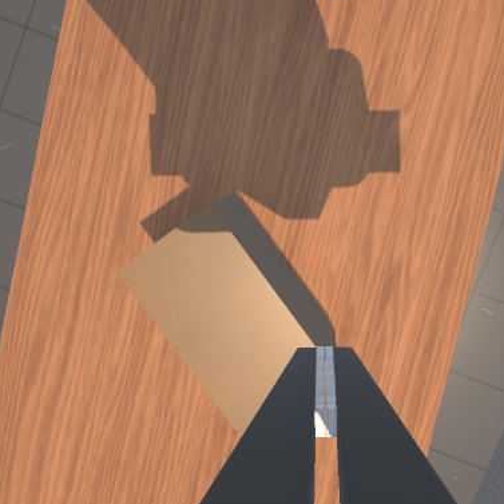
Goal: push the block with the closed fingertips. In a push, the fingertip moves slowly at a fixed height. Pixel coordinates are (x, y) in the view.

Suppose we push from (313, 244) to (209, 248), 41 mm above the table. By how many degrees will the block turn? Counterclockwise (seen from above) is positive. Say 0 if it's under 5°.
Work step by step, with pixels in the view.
In the view, it goes mostly left.
The center of mass is at (239, 304). Projected to the push's height, it's at (236, 310).
The push's line passes above the center of mass.
Pushing left, above the center of mass, turns it counterclockwise.
Answer: 30
